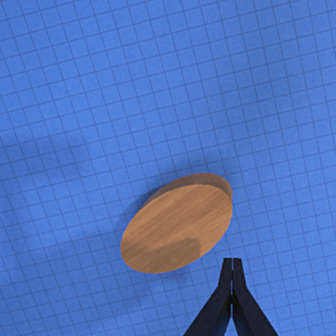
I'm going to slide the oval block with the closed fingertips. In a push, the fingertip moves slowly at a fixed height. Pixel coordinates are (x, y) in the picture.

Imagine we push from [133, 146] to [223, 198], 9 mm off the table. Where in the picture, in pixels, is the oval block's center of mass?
[179, 221]

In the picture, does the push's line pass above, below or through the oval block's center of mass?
Above it

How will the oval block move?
It slides, and turns clockwise by about 35° (seen from above).
